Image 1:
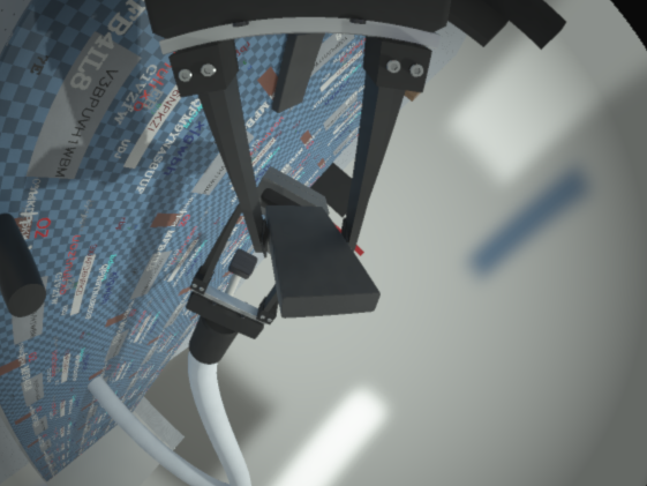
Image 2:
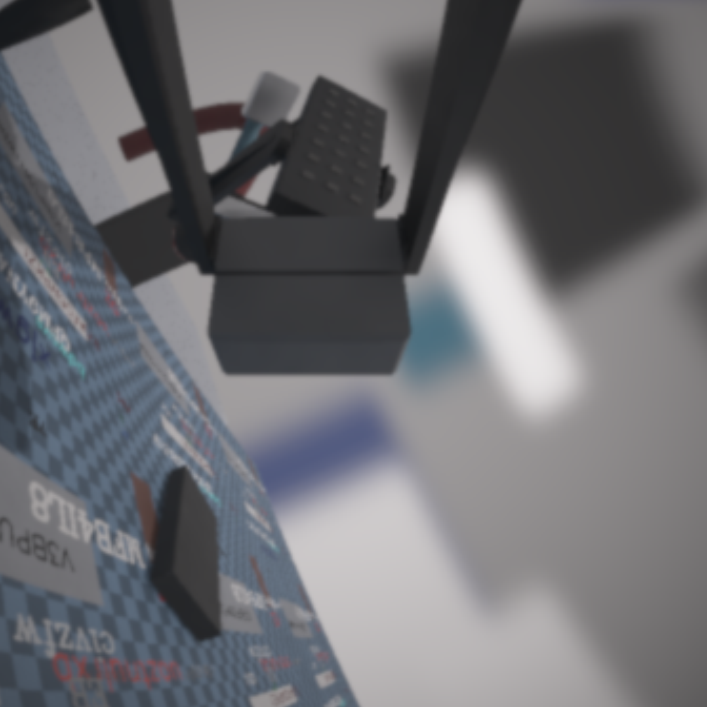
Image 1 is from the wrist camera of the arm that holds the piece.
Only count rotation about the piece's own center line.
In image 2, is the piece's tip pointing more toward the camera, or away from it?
Toward

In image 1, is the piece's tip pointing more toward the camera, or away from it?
Away

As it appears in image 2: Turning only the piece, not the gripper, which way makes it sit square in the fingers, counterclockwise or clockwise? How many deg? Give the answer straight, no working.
7° clockwise
